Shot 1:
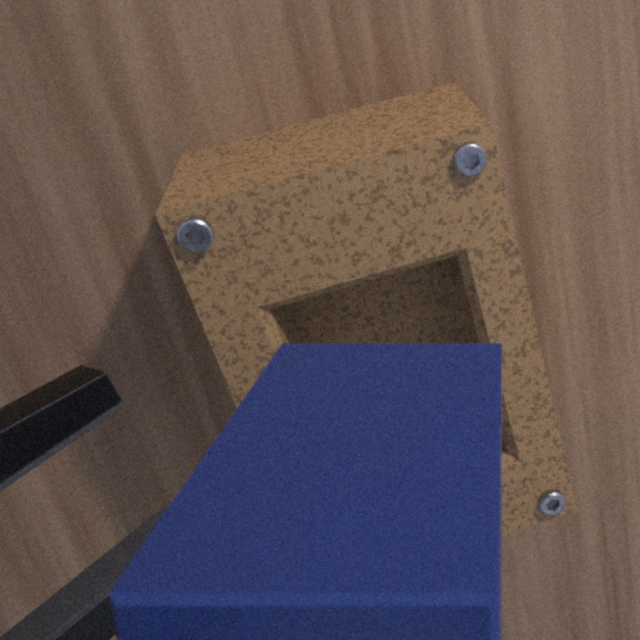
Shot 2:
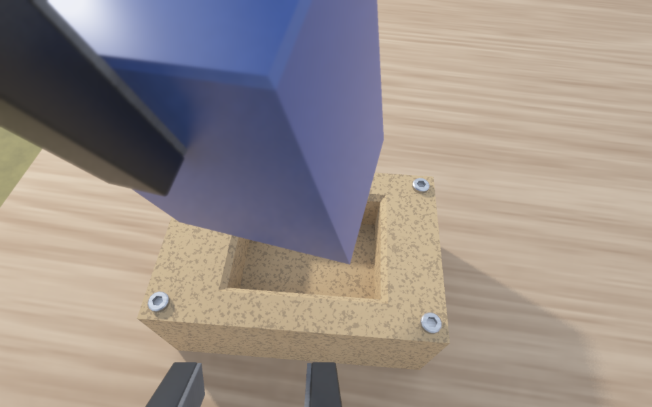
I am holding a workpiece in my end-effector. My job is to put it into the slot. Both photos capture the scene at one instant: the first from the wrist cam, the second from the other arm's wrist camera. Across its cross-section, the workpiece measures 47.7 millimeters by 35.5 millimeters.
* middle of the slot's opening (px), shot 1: (398, 391)
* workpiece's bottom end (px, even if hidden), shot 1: (398, 472)
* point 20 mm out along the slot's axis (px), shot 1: (410, 443)
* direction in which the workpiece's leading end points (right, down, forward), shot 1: [0.00, -0.30, 0.95]
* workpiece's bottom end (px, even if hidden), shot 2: (282, 182)
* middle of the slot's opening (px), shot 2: (309, 239)
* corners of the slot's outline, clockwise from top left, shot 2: (247, 189), (381, 198), (381, 297), (225, 285)
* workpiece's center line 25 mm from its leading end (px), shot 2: (251, 130)
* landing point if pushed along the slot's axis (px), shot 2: (290, 244)
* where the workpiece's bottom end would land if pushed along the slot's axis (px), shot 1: (379, 369)
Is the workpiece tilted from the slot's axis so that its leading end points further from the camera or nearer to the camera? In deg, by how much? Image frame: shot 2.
9° further
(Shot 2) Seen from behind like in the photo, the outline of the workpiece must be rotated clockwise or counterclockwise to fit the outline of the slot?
counterclockwise
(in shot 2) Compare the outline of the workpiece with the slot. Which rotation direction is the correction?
Counterclockwise
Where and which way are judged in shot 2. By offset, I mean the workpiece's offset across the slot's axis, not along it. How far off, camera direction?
1 mm too close to the camera.
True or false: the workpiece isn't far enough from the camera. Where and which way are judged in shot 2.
True
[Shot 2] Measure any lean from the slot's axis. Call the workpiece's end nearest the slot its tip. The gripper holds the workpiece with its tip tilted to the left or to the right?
The tip is tilted to the right.
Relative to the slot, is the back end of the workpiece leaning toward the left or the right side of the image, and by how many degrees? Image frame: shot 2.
Toward the left side, 11 degrees
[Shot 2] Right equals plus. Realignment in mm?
7 mm
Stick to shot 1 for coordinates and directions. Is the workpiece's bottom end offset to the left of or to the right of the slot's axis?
left
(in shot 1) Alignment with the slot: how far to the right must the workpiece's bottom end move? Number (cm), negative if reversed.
0.3
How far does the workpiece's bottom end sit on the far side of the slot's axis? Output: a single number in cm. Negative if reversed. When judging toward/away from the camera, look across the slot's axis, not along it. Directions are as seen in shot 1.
-0.6
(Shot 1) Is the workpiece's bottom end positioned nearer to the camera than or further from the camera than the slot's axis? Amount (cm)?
0.6 cm nearer
